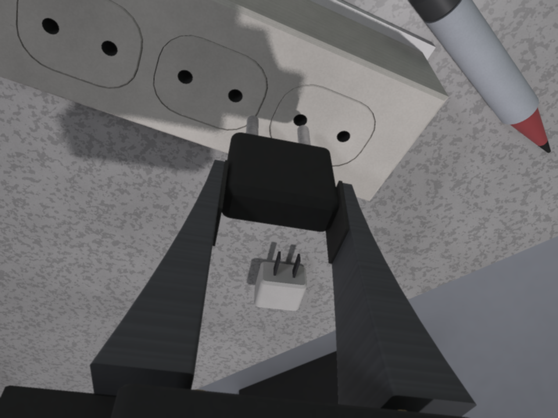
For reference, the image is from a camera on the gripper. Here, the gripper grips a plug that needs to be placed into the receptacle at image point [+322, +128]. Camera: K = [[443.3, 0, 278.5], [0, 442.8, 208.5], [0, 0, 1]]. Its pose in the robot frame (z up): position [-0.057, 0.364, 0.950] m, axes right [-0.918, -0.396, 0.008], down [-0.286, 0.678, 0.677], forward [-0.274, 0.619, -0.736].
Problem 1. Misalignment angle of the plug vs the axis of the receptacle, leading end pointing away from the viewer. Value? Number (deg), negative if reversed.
0
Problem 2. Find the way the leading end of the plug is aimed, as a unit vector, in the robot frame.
[0.01, 0.00, -1.00]
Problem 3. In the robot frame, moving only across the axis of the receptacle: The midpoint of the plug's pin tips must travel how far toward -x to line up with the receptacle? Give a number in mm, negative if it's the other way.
+18
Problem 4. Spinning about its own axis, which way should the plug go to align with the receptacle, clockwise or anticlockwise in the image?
It should go clockwise.
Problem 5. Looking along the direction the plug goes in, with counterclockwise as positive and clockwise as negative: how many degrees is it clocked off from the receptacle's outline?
10°
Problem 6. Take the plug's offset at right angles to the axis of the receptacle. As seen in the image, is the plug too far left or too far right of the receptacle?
Too far left
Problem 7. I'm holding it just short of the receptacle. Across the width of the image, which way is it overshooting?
To the left.
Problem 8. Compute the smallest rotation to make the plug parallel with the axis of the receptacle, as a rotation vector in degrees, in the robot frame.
[0, 0, 0]
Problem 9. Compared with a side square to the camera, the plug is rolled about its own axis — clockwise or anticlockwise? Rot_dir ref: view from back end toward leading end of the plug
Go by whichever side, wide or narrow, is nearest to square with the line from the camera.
clockwise
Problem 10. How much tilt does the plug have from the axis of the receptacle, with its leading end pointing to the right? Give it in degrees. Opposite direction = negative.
0
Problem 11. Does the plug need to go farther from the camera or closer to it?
Farther from the camera, by 8 mm.
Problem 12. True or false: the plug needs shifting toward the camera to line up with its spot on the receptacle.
False
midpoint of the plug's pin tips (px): (278, 124)
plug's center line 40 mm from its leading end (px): (279, 195)
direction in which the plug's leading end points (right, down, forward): [-0.01, -0.68, 0.73]
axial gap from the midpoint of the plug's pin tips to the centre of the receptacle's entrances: 7 mm
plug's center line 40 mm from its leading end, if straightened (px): (279, 195)
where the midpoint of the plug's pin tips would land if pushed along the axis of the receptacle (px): (278, 114)
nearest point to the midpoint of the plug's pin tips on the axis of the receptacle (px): (323, 139)
